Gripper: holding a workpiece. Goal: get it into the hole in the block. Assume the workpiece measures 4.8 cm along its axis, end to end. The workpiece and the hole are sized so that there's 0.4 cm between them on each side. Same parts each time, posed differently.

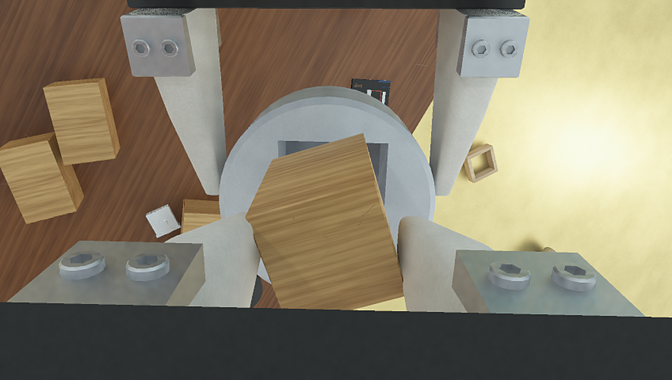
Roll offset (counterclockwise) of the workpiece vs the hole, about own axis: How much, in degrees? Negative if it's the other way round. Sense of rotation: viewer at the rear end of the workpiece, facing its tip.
18
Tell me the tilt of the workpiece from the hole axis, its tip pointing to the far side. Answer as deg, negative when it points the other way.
0
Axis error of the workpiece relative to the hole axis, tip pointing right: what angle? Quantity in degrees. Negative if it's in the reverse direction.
0
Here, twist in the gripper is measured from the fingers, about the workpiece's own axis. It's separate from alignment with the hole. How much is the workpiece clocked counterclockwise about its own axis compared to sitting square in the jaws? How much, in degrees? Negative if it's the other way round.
18

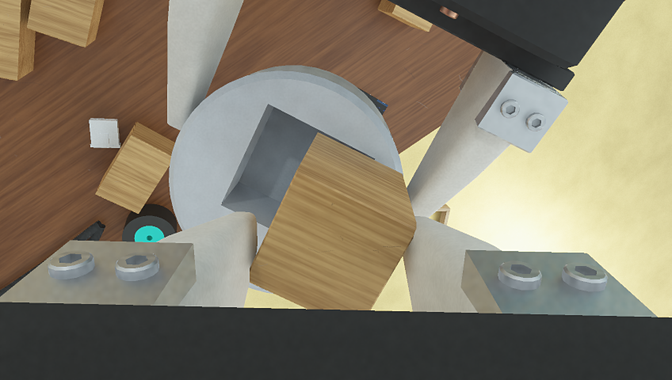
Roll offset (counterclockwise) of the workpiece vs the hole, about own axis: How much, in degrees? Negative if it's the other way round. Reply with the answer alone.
1
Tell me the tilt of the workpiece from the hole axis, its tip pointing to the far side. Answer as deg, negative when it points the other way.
1
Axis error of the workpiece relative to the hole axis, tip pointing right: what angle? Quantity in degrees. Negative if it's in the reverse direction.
2
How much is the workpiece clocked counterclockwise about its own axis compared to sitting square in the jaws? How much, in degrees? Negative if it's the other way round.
-24

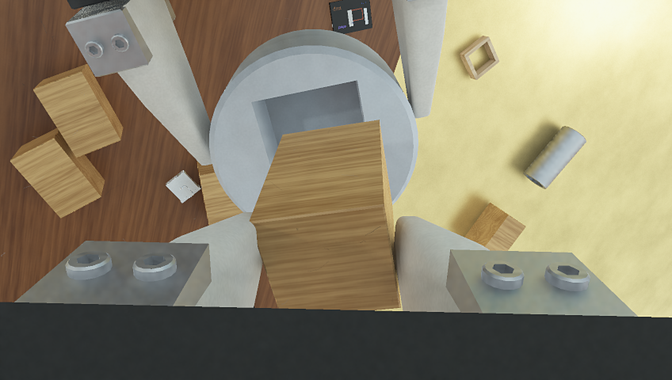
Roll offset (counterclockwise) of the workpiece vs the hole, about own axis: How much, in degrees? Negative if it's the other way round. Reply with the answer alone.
-1
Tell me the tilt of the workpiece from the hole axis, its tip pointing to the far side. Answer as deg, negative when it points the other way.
-1
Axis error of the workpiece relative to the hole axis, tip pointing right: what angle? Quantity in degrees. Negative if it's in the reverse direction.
5
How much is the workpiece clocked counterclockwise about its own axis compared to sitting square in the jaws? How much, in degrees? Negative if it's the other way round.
12

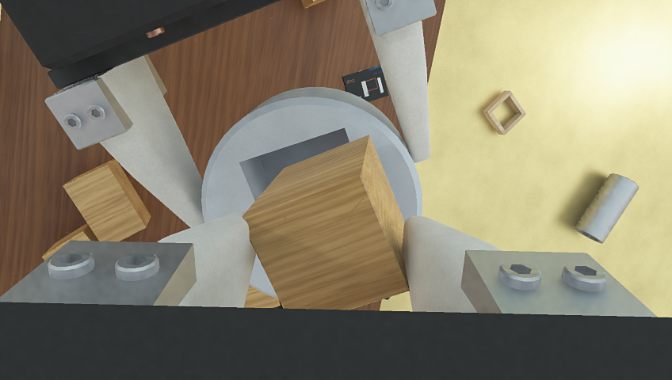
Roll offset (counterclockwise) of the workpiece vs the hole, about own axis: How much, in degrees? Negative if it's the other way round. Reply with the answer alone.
4
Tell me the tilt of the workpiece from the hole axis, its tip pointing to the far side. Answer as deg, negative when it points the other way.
1
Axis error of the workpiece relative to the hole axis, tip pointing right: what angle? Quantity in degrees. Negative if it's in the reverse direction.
4
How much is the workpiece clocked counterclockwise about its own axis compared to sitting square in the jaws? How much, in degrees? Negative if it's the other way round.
24

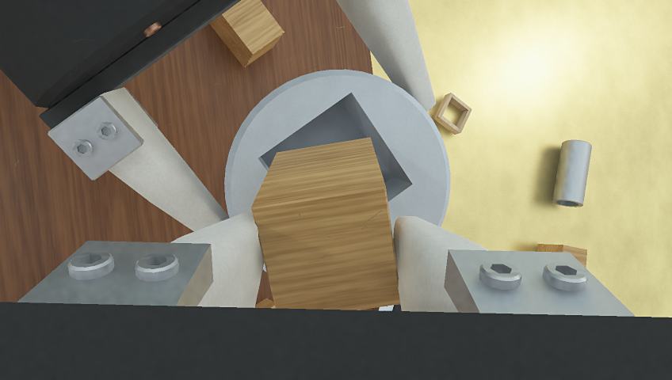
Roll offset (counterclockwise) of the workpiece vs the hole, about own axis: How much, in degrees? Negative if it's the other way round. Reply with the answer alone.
-25
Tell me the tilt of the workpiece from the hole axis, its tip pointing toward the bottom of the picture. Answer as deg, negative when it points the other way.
-12
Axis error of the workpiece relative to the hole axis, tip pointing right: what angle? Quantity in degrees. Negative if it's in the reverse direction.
8
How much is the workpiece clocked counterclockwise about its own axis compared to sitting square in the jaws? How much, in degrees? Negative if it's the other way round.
11

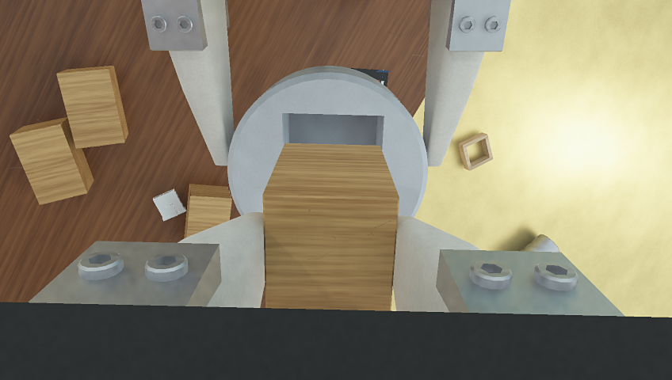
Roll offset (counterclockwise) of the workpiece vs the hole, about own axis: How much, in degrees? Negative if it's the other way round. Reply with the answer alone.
0
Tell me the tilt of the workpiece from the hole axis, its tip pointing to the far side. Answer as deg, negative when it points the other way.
0
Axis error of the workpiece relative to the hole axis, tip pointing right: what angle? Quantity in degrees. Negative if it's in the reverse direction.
0
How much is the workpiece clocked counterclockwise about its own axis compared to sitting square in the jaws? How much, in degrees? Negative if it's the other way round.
0

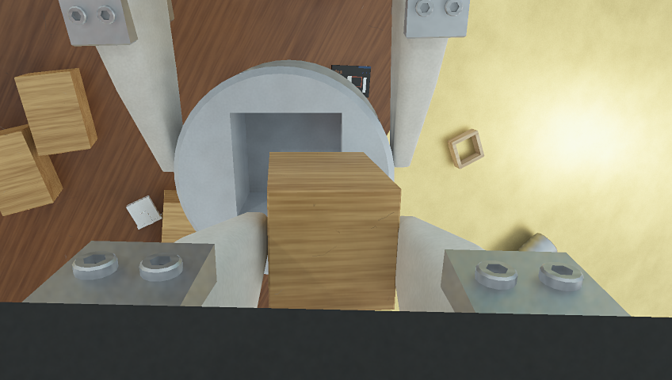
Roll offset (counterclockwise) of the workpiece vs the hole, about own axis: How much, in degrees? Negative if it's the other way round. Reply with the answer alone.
-1
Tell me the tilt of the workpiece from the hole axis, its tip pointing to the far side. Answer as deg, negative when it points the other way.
6
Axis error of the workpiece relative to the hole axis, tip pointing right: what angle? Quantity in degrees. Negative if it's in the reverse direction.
-6
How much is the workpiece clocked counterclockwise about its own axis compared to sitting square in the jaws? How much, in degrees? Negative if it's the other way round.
0
